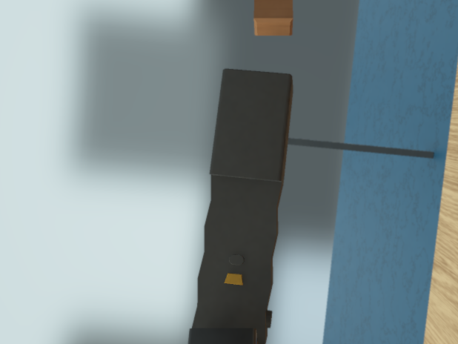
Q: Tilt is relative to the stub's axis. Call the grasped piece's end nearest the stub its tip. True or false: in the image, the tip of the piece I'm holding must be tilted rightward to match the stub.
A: False

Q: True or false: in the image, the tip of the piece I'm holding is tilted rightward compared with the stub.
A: True

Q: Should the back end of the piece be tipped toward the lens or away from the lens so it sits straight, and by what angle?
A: Toward the lens, 16°

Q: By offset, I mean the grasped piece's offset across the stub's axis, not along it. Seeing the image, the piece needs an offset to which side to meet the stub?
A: The right

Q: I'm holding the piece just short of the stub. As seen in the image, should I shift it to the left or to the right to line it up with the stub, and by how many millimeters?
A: To the right, 3 mm

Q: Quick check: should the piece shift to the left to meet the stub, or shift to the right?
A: It should shift to the right.

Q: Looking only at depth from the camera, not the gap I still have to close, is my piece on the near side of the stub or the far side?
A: It's on the far side.

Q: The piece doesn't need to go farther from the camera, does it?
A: No, it doesn't.

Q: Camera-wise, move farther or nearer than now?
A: Nearer
